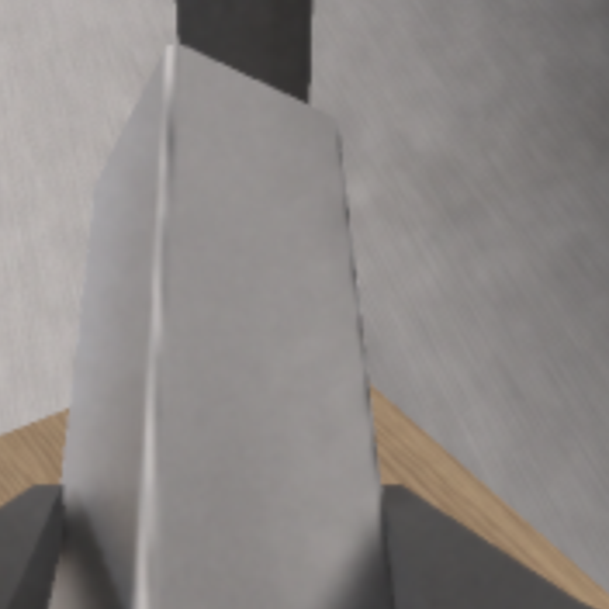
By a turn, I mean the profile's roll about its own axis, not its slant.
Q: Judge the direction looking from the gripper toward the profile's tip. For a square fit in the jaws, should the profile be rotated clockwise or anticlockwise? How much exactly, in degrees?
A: Anticlockwise, 27 deg
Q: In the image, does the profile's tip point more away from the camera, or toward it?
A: Away
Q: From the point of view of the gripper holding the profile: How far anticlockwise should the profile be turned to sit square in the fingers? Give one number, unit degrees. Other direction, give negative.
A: 27
